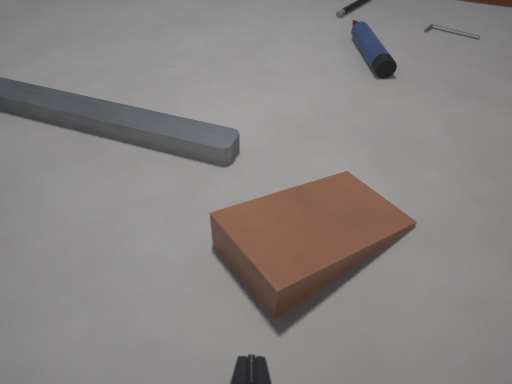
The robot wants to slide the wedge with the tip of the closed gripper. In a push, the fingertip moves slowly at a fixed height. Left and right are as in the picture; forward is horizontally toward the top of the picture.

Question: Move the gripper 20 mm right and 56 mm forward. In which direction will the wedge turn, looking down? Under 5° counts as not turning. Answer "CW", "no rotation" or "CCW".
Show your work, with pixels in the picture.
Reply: The push goes from [251, 367] to [293, 249].
In the picture, it goes mostly up.
The center of mass is at [300, 235].
The push's line passes through the center of mass.
Pushing up, through the center of mass, slides it with almost no turn.
Answer: no rotation

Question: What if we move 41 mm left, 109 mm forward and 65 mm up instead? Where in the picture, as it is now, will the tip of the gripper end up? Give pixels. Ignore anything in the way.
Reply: [167, 70]
